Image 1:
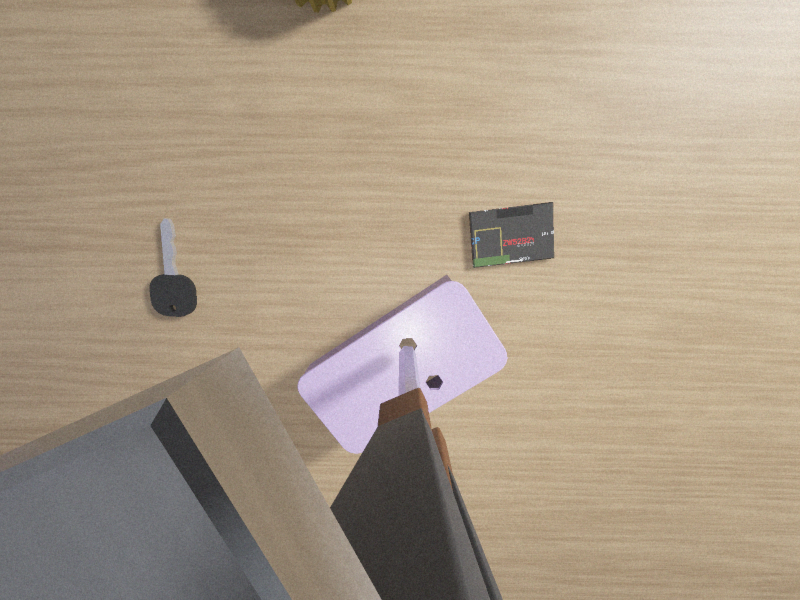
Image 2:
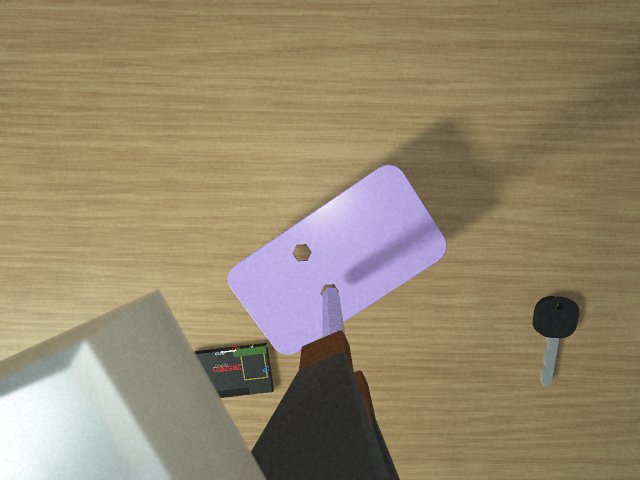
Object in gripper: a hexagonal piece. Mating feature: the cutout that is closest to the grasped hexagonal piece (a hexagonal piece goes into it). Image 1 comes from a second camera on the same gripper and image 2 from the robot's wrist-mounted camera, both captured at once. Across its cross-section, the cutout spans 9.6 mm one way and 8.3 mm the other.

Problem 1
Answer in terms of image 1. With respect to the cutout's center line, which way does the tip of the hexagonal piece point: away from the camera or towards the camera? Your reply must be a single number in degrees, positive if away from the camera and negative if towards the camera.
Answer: +3
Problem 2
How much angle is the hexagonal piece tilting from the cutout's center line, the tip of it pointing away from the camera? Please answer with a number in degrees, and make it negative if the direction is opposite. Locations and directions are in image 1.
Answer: +3
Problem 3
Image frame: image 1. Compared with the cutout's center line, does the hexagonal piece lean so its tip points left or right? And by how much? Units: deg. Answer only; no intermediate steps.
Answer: 0°
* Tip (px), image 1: [407, 353]
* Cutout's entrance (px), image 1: [407, 345]
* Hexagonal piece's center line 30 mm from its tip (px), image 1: [409, 378]
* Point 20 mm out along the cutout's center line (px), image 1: [408, 362]
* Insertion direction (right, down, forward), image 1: [0.01, -0.23, 0.97]
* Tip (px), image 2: [330, 294]
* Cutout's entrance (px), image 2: [329, 292]
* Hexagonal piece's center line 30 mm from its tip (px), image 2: [332, 320]
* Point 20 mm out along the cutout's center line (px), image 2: [330, 305]
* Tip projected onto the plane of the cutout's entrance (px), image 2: [330, 290]
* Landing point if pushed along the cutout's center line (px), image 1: [407, 347]
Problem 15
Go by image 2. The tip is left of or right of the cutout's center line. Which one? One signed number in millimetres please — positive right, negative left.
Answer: +0.5
